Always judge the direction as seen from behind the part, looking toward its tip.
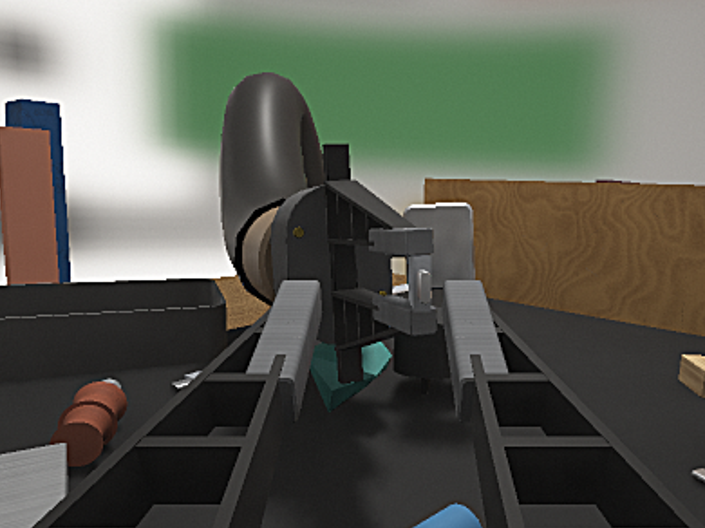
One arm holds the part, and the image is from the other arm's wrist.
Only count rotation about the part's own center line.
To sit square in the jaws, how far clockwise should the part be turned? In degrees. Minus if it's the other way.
+3
